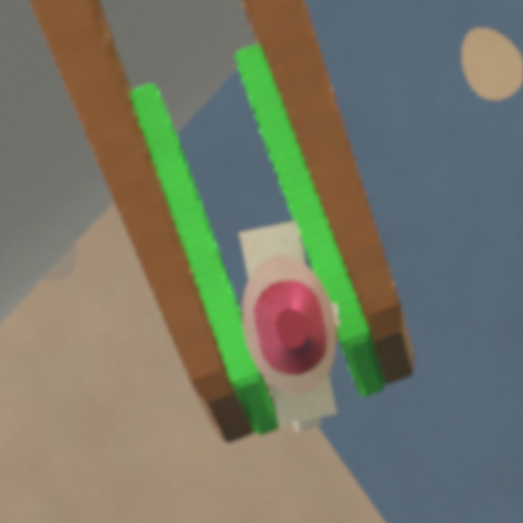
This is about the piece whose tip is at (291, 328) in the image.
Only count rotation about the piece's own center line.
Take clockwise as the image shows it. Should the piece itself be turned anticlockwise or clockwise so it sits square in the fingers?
Anticlockwise

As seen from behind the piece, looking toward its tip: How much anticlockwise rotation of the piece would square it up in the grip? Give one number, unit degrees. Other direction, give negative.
-8.6
